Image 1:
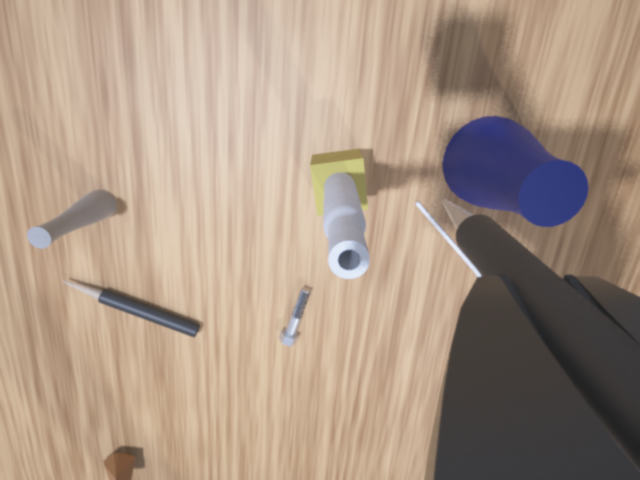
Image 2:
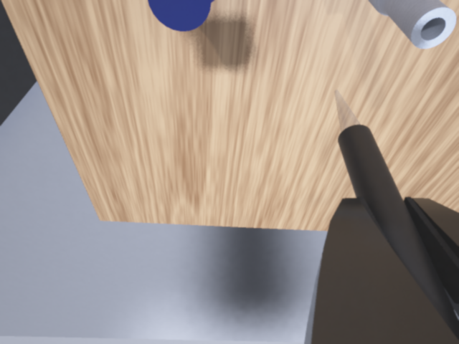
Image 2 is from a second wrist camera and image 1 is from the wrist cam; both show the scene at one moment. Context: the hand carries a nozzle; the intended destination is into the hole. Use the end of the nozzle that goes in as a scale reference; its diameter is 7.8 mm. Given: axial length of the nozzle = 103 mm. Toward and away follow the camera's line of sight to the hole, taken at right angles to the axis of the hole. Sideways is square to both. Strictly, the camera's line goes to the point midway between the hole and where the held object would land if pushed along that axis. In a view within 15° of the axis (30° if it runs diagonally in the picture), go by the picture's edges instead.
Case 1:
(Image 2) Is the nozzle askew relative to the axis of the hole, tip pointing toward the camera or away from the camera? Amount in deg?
away, 2°
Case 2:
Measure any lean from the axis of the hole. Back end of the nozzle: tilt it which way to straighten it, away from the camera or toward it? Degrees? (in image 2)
Away from the camera, 2°
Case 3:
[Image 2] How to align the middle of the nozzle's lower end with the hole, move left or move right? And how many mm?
right, 37.5 mm
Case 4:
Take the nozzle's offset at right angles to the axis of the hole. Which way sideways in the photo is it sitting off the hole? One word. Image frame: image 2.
left
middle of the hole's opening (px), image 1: (349, 260)
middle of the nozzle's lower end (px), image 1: (444, 201)
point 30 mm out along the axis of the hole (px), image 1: (354, 301)
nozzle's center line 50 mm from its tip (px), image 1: (511, 270)
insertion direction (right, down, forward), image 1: [0.00, -0.35, 0.94]
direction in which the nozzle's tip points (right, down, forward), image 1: [-0.02, -0.38, 0.93]
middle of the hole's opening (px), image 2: (433, 29)
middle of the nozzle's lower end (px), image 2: (336, 91)
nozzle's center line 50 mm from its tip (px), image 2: (372, 183)
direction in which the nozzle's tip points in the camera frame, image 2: [0.02, -0.72, 0.69]
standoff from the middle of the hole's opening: 4.6 mm
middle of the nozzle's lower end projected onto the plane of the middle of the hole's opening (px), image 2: (333, 85)
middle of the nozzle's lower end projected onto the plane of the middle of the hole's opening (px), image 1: (440, 197)
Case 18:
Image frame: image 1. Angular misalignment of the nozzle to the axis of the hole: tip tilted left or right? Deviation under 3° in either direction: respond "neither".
neither
